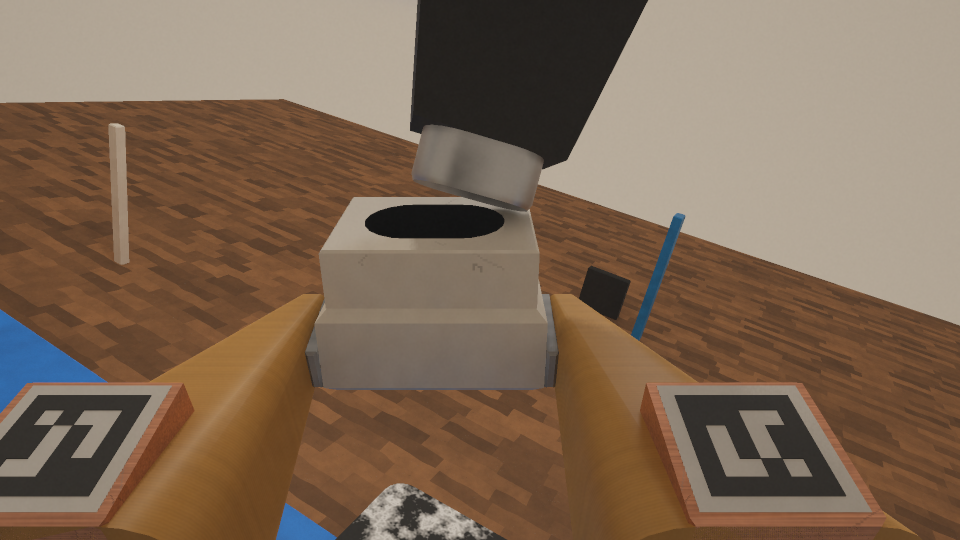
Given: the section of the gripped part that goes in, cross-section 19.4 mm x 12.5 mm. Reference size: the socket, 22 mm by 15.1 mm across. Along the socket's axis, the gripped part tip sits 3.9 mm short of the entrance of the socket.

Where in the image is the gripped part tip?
(470, 196)
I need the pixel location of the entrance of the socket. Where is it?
(435, 220)
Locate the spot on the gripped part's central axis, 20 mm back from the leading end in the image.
(503, 70)
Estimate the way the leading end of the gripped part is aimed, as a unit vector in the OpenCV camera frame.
[-0.25, 0.97, 0.03]
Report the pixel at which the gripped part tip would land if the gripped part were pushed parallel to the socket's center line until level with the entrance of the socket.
(470, 219)
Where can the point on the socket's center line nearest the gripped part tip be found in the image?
(434, 196)
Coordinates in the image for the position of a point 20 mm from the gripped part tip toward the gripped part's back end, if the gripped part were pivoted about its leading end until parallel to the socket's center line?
(469, 60)
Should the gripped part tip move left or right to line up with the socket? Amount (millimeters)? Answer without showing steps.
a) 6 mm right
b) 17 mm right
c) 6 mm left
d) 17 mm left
c
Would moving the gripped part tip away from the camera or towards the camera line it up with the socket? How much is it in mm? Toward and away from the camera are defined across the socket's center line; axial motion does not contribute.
0 mm
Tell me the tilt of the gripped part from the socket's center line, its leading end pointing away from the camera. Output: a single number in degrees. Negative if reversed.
-23.1
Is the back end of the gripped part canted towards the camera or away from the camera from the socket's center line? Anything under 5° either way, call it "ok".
Away
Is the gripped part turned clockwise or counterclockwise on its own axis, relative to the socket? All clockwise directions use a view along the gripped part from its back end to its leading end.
Counterclockwise
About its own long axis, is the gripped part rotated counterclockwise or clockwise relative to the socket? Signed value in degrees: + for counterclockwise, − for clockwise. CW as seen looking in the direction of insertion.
5.9
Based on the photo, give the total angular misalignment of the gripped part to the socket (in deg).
27.8
